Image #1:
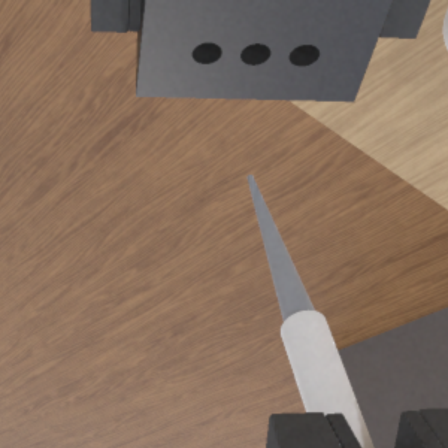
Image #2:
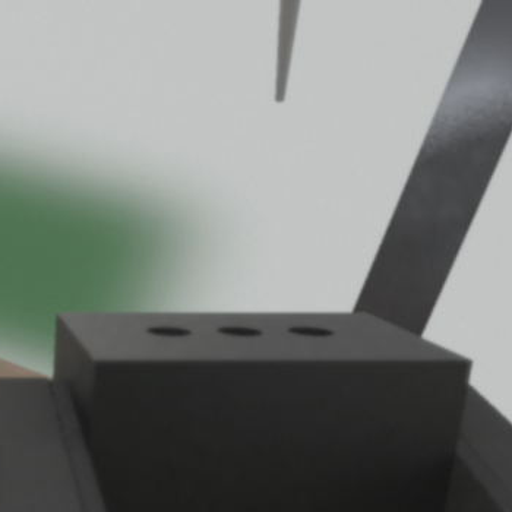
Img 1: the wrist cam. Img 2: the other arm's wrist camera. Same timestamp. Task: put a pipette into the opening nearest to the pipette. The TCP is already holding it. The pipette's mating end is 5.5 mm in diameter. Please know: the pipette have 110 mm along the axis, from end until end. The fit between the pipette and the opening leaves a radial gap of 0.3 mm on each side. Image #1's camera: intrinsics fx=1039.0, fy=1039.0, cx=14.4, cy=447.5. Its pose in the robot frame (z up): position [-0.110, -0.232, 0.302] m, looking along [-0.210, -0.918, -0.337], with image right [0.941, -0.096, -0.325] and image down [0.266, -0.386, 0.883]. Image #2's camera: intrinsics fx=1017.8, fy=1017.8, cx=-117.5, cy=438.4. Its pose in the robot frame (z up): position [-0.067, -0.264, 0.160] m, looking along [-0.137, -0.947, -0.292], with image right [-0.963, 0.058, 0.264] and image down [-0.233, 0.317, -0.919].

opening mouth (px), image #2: (239, 331)
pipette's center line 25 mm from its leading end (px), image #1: (279, 260)
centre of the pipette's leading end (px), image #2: (279, 100)
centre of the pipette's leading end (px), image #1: (249, 176)
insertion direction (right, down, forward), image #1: [0.06, -0.92, 0.38]
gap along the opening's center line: 29.9 mm
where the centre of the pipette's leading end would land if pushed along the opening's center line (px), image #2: (252, 331)
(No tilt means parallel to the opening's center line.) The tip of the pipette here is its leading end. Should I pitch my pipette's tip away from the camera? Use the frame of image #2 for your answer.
No.
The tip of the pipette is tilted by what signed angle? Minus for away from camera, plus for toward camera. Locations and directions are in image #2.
-20.0°
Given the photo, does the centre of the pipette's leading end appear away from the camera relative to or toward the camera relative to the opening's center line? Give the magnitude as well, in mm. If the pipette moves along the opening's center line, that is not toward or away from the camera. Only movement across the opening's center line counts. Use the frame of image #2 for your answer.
0.6 mm away
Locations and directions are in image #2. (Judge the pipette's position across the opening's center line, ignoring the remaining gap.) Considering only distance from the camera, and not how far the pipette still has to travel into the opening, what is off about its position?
It is too far from the camera
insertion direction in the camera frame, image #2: [0.00, 0.95, 0.32]
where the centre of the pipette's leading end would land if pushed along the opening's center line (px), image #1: (246, 54)
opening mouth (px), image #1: (255, 54)
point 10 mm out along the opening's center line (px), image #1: (256, 94)
